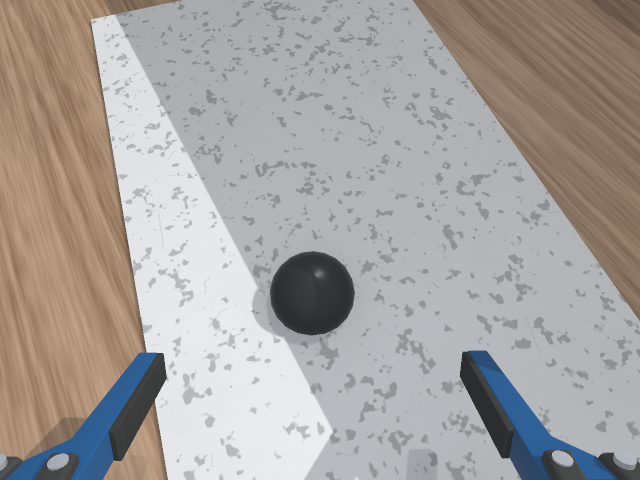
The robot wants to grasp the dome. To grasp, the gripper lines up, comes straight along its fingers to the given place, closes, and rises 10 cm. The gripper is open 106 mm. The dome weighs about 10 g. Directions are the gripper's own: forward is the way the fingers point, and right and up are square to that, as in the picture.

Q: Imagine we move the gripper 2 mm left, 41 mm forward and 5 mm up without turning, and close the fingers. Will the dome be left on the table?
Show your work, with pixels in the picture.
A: Open fingertips: (190, 301) and (427, 300)
Their height above the table: 13 mm
Way in: clear.
The fingers overlap it by 6 mm from their tips.
They meet a corner or a slope.
That's too steep for friction to hold.
Answer: Yes.

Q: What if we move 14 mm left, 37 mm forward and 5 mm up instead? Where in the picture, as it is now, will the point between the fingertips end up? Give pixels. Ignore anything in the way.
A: (282, 305)

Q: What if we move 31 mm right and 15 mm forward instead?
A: (391, 342)
